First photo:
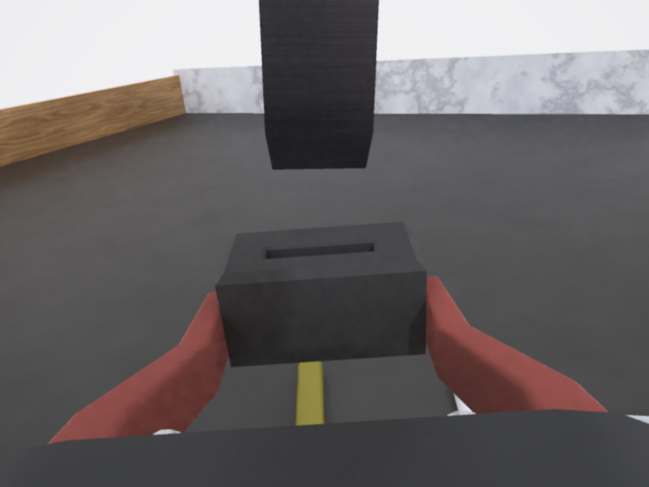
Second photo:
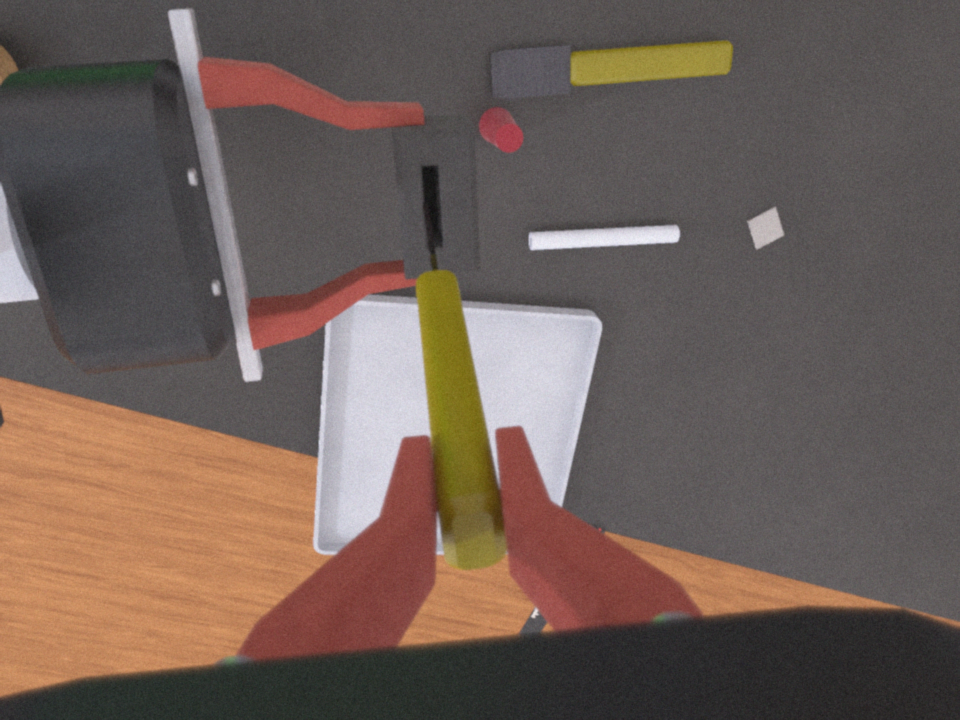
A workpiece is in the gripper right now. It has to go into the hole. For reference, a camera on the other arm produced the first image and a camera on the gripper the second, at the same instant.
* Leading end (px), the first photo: (319, 168)
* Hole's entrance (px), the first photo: (319, 248)
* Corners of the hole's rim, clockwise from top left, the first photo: (265, 248), (373, 240), (375, 250), (263, 257)
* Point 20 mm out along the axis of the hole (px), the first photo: (312, 169)
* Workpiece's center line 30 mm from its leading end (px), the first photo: (319, 18)
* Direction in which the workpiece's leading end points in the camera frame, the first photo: [0.00, 0.89, 0.45]
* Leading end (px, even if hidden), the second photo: (428, 234)
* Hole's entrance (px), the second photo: (432, 208)
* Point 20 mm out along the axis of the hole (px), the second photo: (437, 227)
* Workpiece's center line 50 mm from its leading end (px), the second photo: (440, 315)
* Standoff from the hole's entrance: 21 mm
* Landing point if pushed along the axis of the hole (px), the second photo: (424, 214)
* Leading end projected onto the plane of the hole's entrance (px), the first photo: (326, 253)

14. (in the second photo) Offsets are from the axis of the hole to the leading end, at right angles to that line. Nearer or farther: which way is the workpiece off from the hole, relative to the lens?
Farther

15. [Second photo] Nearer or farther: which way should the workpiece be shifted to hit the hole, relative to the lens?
Nearer

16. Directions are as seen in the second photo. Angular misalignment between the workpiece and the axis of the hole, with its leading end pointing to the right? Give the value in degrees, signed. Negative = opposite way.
1

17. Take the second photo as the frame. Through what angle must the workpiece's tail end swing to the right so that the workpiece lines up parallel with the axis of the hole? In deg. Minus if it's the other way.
1

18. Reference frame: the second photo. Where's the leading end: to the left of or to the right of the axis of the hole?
Left

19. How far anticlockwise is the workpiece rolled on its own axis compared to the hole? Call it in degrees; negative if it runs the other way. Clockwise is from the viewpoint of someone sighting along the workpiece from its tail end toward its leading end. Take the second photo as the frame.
3

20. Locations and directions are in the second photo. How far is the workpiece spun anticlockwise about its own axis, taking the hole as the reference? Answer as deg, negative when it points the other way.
3

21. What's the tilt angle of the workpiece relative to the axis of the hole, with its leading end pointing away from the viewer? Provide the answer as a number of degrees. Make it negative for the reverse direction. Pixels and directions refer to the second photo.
-4

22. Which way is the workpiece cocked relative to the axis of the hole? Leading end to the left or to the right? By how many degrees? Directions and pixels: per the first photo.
Left, 4 degrees

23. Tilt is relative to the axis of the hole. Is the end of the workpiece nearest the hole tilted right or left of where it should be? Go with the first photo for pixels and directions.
left
